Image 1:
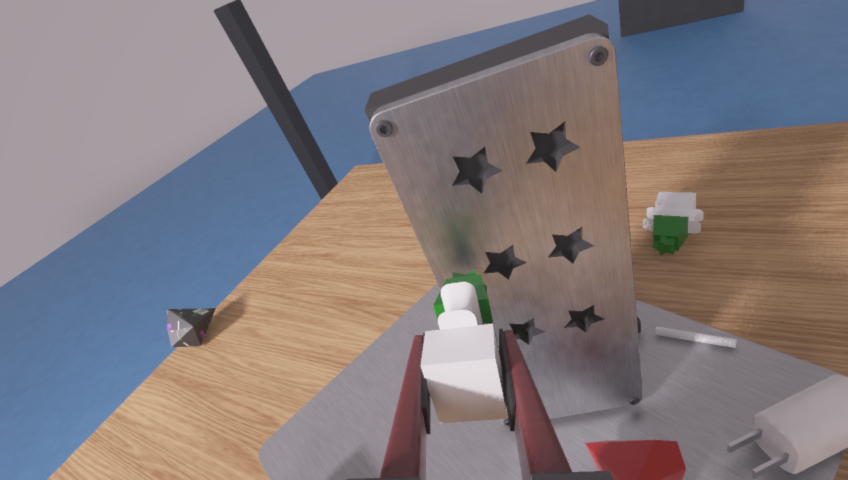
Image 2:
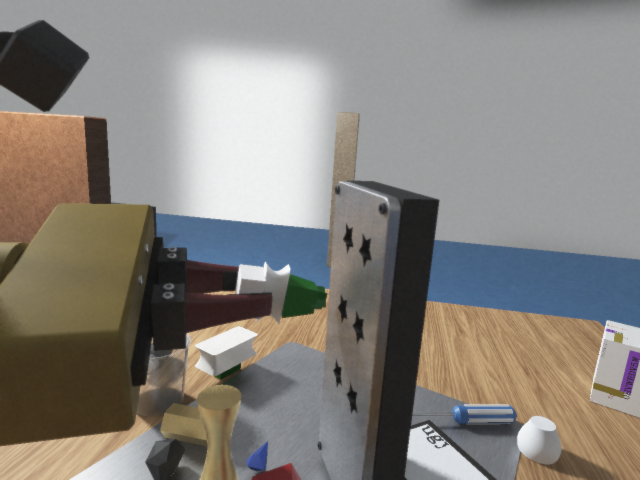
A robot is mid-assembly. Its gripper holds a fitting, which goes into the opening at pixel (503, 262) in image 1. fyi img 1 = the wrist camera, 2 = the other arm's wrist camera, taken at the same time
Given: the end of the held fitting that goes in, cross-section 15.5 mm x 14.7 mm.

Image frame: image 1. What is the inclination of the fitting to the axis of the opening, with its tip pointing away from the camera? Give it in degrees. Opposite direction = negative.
7
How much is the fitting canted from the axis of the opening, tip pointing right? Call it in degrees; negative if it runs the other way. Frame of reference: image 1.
3
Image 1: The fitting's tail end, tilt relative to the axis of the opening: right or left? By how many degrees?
3° left
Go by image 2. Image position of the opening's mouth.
(342,308)
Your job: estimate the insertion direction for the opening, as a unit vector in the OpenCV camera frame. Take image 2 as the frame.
[0.96, -0.01, 0.28]
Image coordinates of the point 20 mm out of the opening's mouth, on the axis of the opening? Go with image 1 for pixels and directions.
(510,295)
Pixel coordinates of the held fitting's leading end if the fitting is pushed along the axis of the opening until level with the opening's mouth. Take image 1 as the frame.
(466,270)
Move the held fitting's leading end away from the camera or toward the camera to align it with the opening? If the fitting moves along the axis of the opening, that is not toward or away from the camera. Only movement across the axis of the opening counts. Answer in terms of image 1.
toward
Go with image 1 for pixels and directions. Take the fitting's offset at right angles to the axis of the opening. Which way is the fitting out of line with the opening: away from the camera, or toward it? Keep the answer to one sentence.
It is out of line away from the camera.
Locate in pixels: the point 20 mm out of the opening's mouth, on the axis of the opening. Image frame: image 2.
(312,310)
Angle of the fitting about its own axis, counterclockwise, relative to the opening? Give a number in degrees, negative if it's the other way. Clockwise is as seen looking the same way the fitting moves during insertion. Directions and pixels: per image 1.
-6
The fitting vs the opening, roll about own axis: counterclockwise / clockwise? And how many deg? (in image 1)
6° clockwise
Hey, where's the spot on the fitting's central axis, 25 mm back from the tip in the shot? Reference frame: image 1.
(466,323)
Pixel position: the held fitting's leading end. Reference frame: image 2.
(324,298)
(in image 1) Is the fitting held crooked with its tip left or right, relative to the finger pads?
right
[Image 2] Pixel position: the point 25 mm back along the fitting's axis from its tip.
(286,295)
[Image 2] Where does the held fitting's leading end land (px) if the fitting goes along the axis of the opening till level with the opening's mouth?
(335,298)
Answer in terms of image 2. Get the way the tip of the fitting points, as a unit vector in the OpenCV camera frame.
[0.95, 0.13, 0.27]
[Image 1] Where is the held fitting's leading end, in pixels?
(467,282)
